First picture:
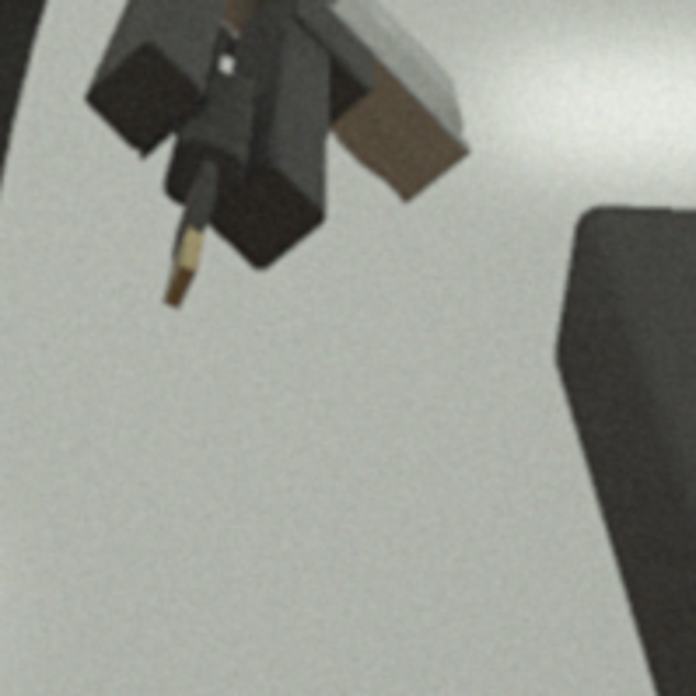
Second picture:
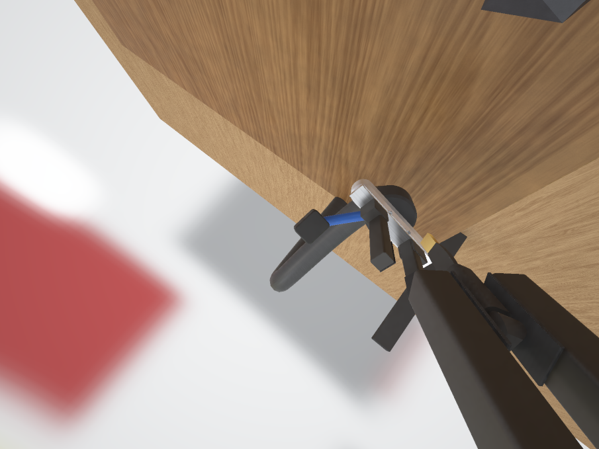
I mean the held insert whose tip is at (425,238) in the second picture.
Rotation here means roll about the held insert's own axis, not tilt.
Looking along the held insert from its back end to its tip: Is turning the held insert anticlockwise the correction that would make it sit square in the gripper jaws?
yes

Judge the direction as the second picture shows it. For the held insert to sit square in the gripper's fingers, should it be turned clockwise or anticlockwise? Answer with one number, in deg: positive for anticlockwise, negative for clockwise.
23

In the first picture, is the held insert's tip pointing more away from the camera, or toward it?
toward
